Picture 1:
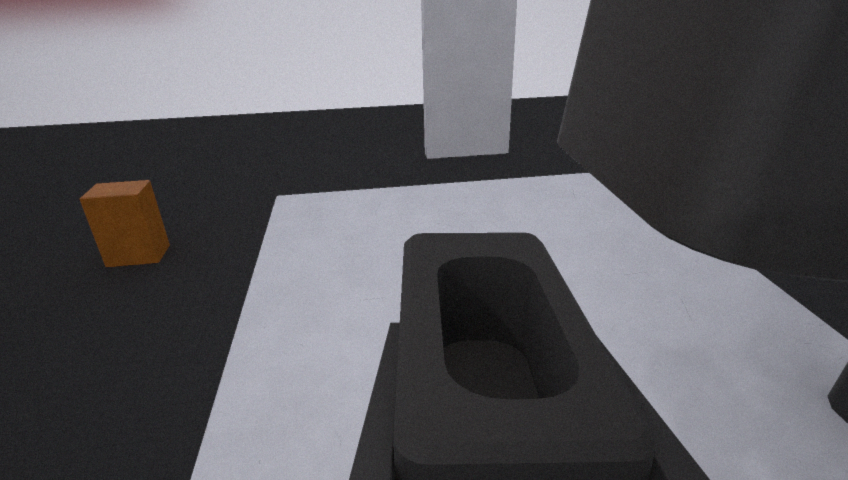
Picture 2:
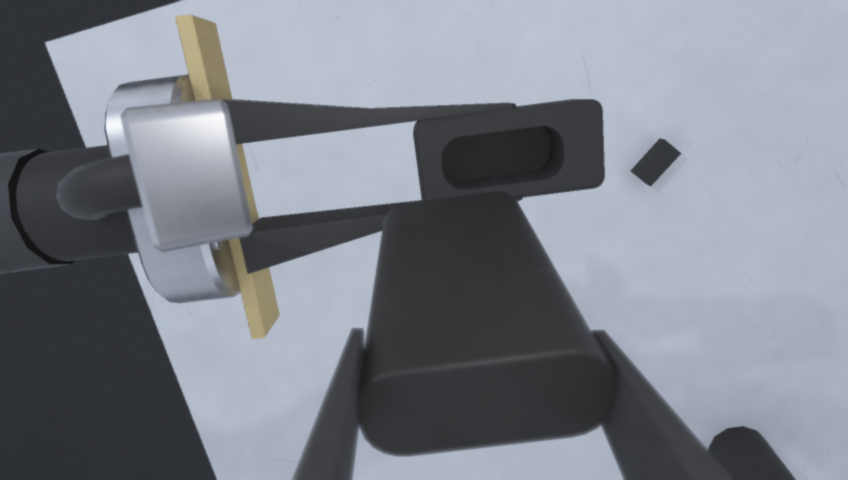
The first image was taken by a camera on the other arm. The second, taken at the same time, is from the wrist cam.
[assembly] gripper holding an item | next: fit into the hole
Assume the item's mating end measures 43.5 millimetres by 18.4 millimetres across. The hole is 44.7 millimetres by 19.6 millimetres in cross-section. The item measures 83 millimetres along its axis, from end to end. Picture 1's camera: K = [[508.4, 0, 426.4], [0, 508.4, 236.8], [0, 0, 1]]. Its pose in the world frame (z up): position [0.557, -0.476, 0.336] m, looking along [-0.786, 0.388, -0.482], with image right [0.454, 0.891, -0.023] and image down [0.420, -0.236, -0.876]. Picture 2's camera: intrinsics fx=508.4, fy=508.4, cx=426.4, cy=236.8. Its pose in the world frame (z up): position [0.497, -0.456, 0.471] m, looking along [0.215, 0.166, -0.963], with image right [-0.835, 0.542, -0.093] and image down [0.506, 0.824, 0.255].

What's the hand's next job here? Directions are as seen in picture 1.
Swing the item's tail end 7 deg left, pivoting on its tip. Shift the item 20.9 mm left and 16.4 mm farther from the camera. Then slide it straight in.

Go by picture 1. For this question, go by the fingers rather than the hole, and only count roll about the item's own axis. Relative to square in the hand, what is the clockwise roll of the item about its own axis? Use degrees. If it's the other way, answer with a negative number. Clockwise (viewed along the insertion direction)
-9

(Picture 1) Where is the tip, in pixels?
(672, 187)

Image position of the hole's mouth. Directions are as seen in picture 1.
(496, 311)

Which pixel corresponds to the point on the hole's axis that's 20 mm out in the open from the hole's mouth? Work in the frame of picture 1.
(503, 201)

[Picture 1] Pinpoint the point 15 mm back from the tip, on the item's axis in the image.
(721, 44)

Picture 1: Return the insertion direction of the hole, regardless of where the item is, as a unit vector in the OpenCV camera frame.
[0.00, 0.92, 0.39]

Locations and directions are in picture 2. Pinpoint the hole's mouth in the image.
(502, 158)

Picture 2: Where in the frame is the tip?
(452, 224)

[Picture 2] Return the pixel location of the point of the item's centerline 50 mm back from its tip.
(467, 306)

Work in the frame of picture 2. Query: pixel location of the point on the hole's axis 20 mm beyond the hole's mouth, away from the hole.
(512, 165)

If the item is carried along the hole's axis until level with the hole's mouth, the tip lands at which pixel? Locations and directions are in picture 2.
(447, 205)

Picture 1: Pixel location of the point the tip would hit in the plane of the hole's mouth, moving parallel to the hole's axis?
(631, 396)

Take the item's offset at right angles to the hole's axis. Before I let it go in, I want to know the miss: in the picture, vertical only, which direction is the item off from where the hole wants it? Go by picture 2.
Down

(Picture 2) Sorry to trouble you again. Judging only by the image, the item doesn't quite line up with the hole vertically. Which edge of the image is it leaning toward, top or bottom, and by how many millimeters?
Bottom, 17.4 mm
